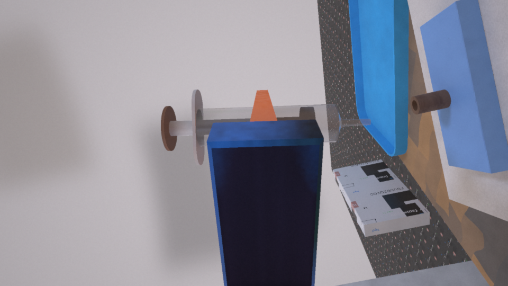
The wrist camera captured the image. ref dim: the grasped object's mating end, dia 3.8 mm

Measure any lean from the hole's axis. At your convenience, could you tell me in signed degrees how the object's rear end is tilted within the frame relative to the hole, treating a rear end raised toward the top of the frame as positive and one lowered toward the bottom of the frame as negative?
+10.6°
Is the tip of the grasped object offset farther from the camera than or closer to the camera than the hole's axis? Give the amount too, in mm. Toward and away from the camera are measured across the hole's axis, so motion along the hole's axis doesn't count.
6.5 mm closer
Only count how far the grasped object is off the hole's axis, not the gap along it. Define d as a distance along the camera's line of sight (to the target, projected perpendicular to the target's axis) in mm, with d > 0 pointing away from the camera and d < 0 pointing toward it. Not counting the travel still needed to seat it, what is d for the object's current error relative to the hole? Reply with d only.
-6.5
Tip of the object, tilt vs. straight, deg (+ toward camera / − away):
-2.1°
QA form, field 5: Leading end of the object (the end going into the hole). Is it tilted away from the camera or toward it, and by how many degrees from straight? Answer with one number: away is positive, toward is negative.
2.1°
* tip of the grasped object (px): x=369, y=121
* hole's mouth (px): x=414, y=105
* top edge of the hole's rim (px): x=413, y=100
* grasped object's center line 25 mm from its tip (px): x=320, y=123
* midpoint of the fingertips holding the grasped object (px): x=263, y=122
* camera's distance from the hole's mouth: 18.4 cm
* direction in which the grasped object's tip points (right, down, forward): [1.00, -0.03, -0.03]
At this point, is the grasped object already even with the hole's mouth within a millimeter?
no
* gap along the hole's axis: 26.1 mm
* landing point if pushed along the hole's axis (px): x=422, y=110
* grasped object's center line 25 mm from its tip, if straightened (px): x=321, y=132
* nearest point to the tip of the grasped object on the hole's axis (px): x=364, y=116
